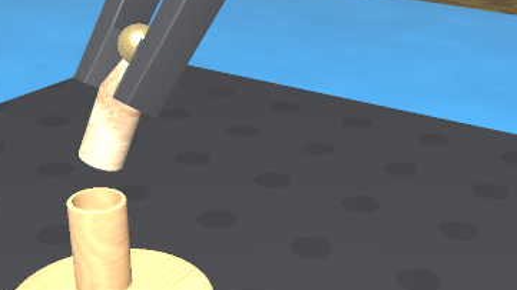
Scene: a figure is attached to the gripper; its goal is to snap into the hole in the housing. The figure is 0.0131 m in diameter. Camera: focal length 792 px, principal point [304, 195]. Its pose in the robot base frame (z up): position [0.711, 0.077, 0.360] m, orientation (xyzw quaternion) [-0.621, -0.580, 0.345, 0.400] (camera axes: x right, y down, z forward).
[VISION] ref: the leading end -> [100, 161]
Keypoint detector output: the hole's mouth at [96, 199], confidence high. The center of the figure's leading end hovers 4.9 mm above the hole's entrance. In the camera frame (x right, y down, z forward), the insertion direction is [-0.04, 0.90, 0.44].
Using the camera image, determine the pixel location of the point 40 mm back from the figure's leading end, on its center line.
[142, 35]
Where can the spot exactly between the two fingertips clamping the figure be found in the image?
[113, 97]
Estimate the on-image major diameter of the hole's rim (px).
50 px
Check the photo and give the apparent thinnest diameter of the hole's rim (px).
21 px
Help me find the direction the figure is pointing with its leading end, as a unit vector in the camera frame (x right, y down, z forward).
[-0.38, 0.85, 0.35]
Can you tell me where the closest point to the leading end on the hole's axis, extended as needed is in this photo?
[95, 183]
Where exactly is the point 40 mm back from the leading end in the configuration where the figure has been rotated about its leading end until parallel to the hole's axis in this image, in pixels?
[88, 26]
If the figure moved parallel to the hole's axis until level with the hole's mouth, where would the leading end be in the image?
[101, 176]
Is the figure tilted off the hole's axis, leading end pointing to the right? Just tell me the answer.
No
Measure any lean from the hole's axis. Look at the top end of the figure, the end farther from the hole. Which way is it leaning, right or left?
Right
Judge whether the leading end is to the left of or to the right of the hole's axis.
Right
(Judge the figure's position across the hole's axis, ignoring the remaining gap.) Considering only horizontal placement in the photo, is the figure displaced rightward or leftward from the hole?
It's displaced rightward.
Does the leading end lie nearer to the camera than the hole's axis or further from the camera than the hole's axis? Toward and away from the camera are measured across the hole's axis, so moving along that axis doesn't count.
Further
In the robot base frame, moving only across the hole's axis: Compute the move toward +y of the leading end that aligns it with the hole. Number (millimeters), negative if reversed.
1
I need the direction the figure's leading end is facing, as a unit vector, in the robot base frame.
[0.03, -0.35, -0.93]
